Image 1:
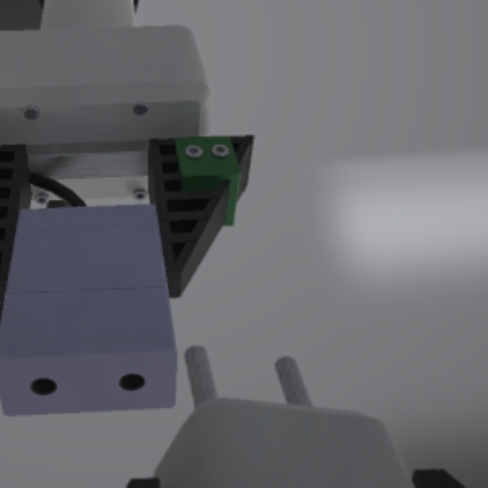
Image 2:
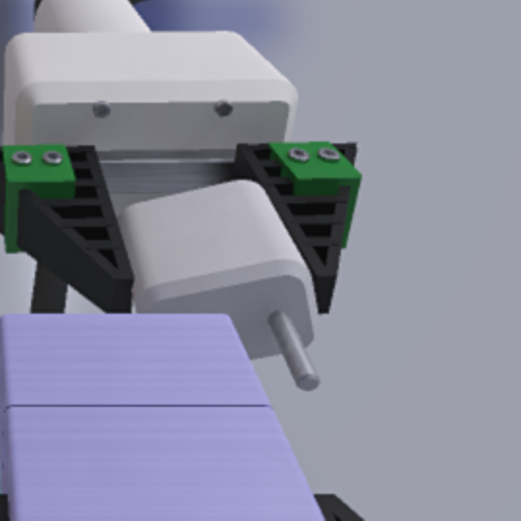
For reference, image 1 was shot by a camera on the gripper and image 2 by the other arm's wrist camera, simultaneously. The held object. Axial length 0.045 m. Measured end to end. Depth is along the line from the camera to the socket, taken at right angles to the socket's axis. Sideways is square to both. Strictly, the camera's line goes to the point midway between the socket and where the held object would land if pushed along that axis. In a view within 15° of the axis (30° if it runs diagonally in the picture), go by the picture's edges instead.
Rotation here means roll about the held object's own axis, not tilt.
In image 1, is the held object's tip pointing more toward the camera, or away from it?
away
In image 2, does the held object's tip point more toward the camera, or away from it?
toward
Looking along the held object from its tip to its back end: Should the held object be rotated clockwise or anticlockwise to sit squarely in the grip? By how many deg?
clockwise, 19°
